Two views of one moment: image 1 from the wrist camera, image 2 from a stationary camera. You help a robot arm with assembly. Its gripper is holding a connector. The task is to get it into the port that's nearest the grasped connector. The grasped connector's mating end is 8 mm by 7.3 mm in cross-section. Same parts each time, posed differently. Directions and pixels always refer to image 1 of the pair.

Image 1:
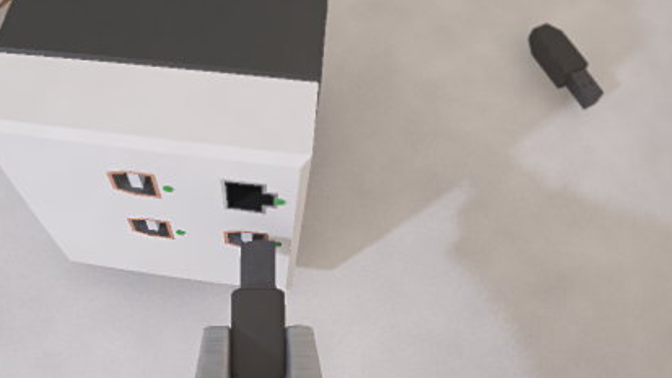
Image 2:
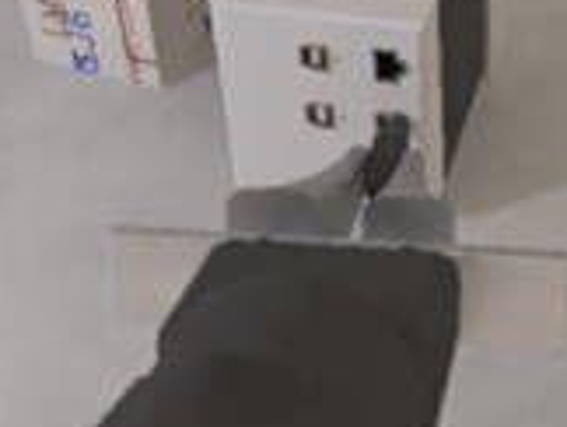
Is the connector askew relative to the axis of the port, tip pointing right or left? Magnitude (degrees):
Left, 7°

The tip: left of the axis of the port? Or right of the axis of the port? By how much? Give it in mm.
Right, 2.7 mm

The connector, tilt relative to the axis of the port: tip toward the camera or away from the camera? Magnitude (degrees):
Away, 7°
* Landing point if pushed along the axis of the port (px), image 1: (259, 238)
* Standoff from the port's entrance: 2.2 mm

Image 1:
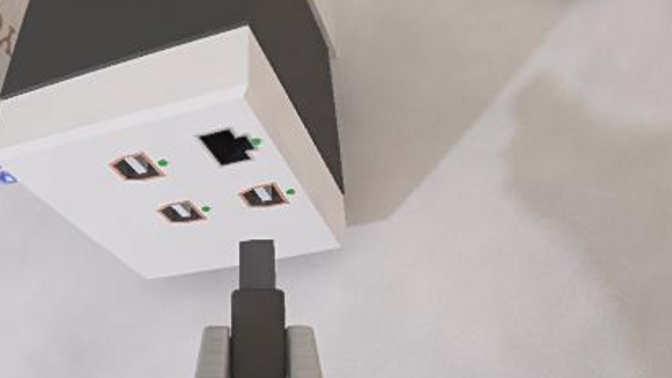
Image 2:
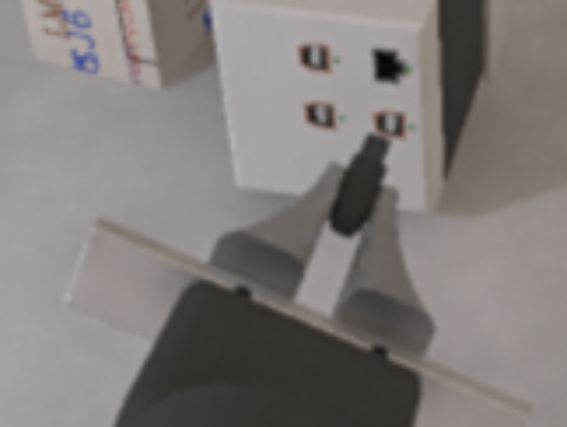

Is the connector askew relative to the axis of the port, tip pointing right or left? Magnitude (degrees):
0°

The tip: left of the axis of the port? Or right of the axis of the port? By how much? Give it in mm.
Left, 1.7 mm

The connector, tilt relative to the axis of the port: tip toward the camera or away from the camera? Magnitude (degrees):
0°
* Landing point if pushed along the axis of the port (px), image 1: (255, 185)
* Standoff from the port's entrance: 15.4 mm

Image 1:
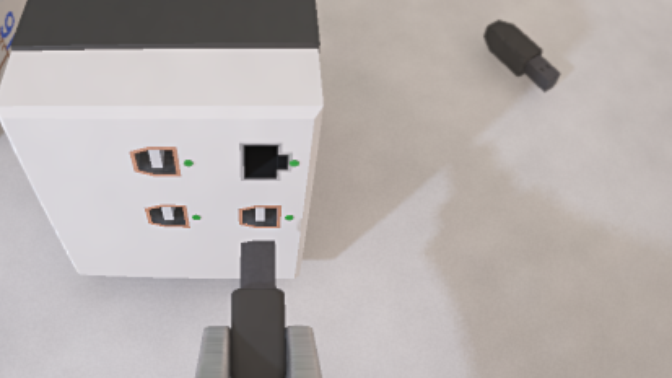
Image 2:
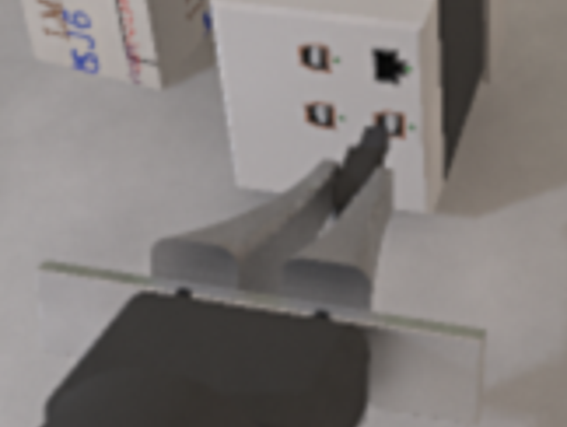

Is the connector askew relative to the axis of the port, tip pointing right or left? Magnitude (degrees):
0°

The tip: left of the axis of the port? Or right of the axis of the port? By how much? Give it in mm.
Left, 0.5 mm

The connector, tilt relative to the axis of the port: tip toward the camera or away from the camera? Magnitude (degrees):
0°
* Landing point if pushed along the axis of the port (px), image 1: (257, 205)
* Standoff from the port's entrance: 10.7 mm

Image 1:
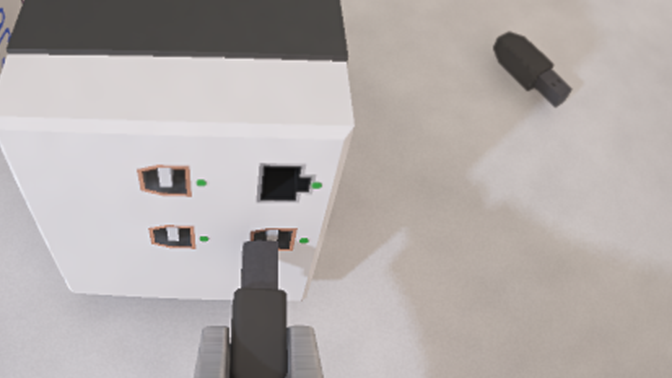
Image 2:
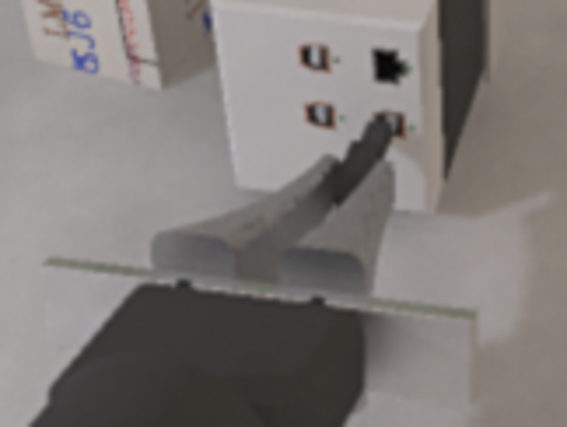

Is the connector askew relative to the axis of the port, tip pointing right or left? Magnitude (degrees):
Right, 1°

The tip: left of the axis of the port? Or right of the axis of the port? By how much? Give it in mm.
Left, 2.8 mm

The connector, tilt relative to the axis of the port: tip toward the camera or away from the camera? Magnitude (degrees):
0°
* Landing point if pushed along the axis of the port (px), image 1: (259, 242)
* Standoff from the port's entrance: 1.4 mm

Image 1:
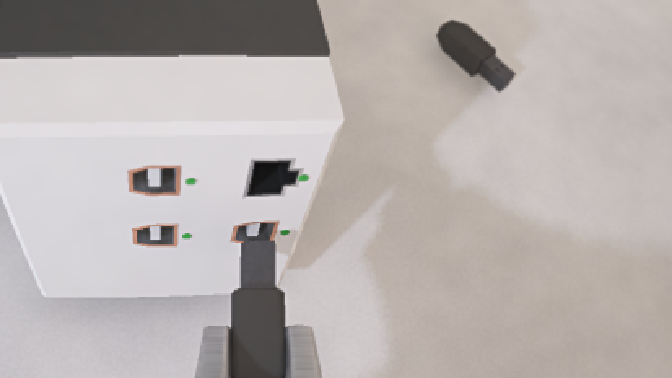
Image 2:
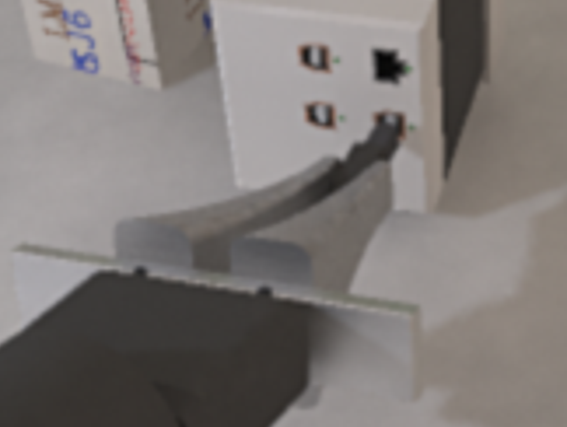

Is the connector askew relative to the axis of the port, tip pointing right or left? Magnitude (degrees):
Right, 6°

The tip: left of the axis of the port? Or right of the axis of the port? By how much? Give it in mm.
Right, 0.3 mm

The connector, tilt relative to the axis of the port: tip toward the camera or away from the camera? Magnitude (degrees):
Away, 2°
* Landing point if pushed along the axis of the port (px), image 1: (255, 232)
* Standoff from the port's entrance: 3.8 mm

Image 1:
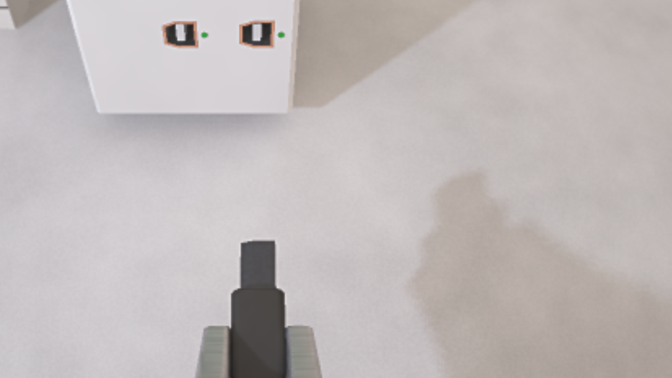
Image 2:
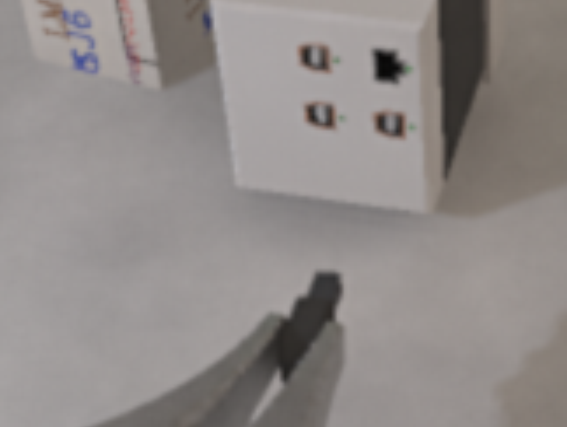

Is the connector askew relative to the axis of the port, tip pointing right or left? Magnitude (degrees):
0°

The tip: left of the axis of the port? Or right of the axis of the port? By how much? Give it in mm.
0.0 mm

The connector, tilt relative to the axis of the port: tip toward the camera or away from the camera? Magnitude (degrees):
0°
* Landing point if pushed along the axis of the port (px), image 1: (256, 34)
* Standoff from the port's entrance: 65.7 mm
